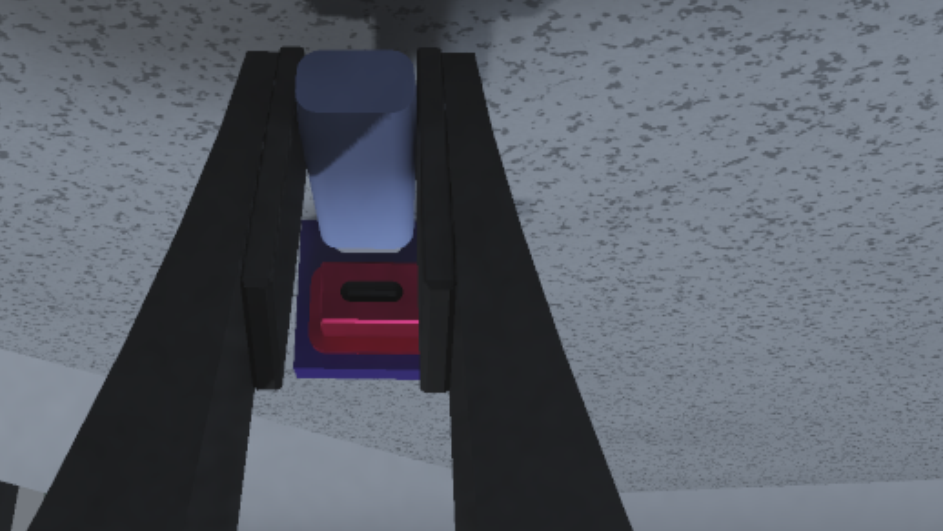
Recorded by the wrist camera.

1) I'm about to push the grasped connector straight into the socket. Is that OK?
Yes. It's lined up and straight, so guide it straight in.
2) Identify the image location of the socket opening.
(371, 291)
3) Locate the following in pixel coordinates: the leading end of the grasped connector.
(368, 243)
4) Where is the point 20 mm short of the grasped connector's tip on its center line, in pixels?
(363, 179)
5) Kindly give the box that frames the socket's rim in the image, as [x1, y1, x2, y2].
[340, 280, 402, 302]
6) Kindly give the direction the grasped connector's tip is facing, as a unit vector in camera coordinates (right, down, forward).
[0.03, 0.50, 0.87]
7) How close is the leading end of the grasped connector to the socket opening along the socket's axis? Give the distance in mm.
20.1 mm
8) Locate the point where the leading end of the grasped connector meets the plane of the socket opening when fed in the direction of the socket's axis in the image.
(371, 291)
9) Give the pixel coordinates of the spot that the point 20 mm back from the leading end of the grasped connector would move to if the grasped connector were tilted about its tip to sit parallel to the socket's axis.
(364, 179)
